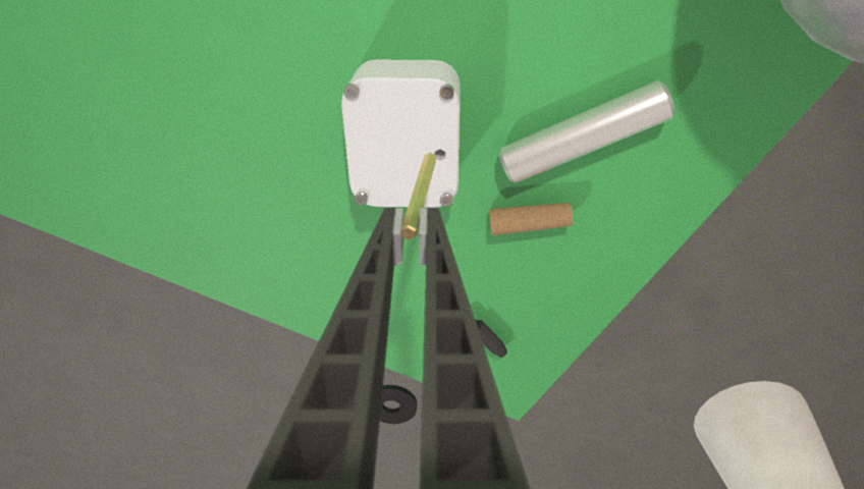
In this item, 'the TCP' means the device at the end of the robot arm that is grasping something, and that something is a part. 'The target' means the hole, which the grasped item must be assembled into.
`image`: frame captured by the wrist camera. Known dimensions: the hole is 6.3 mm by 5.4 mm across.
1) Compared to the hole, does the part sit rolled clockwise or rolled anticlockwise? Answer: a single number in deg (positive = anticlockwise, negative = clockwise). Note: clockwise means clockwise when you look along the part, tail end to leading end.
0
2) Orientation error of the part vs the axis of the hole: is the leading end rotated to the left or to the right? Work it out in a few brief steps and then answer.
Leading end at (430,157)
50 mm back along its center line: (412,219)
If it were straight, that would be at (421,220)
The difference has a component of 9.4 px to the left
At about 2.99 px/mm, that's 9.4 / 2.99 = 3.1 mm
Its tail end leans asin(3.1 / 50) = 4° that way, so its leading end points to the right
So: Right
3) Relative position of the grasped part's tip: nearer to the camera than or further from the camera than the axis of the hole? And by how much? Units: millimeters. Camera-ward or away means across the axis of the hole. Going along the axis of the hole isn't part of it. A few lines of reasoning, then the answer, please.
Leading end at (430,157), hole at (440,154)
Gap along the axis ≈ 30.0 mm
Pushed straight in, it lands at (433,130)
Its miss has a component of 23.7 px nearer to the camera
Scale that way ≈ 2.02 px/mm
Offset = 23.7 / 2.02 = 11.7 mm
So: Nearer, 11.7 mm
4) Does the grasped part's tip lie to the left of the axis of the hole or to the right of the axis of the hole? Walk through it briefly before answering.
Leading end at (430,157), hole at (440,154)
Gap along the axis ≈ 30.0 mm
Pushed straight in, it lands at (433,130)
Its miss has a component of 9.0 px to the left
Scale that way ≈ 2.17 px/mm
Offset = 9.0 / 2.17 = 4.1 mm
So: Left
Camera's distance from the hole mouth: 26.4 cm
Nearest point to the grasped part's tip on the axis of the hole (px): (437,184)
